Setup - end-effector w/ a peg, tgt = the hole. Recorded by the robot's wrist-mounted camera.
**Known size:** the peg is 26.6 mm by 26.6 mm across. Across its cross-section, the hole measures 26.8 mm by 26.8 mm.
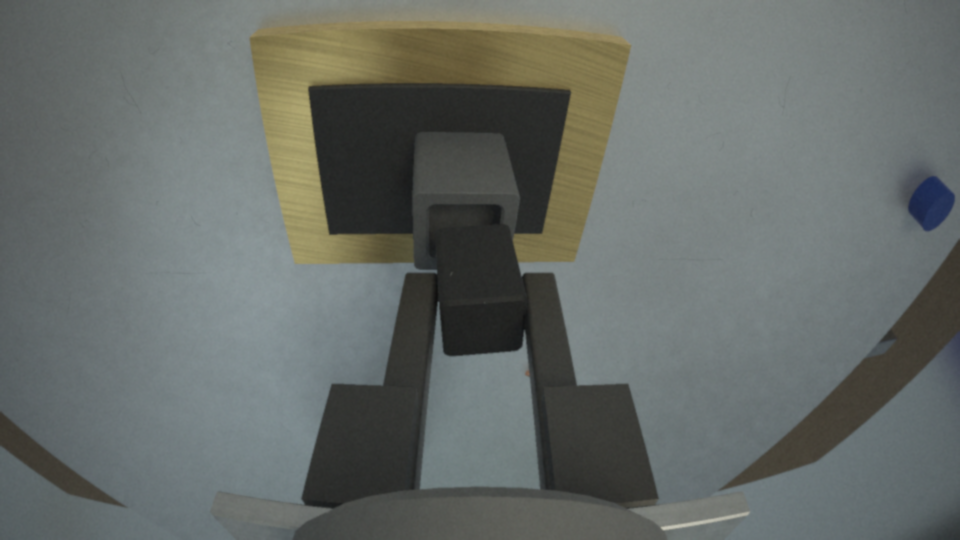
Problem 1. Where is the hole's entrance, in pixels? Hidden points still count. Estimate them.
(464, 234)
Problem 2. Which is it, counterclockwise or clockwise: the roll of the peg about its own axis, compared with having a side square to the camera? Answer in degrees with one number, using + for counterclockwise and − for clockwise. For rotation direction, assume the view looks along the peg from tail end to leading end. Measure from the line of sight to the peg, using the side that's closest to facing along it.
-6
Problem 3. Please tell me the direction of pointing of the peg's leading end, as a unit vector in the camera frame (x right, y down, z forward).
[-0.10, -0.67, 0.74]
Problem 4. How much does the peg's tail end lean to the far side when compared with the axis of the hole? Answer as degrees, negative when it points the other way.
-3
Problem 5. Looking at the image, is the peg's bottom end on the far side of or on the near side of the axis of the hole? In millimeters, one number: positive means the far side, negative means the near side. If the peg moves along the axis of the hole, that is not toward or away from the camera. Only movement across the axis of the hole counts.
2.3
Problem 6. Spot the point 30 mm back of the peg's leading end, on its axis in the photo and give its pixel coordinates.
(481, 312)
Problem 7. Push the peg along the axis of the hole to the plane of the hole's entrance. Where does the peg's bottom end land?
(470, 238)
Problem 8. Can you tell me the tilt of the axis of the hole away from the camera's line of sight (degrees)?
41 degrees
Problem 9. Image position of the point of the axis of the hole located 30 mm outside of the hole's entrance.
(470, 293)
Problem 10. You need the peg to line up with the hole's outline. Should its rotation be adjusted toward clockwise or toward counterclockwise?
It should be adjusted toward clockwise.
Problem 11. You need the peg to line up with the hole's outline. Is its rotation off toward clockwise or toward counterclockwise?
It's off toward counterclockwise.
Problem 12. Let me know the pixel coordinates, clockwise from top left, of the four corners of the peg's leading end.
(438, 228), (506, 224), (503, 274), (441, 279)
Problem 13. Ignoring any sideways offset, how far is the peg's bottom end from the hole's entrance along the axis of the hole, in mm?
8.3 mm
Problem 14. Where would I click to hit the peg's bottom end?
(472, 252)
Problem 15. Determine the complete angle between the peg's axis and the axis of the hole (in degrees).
3 degrees
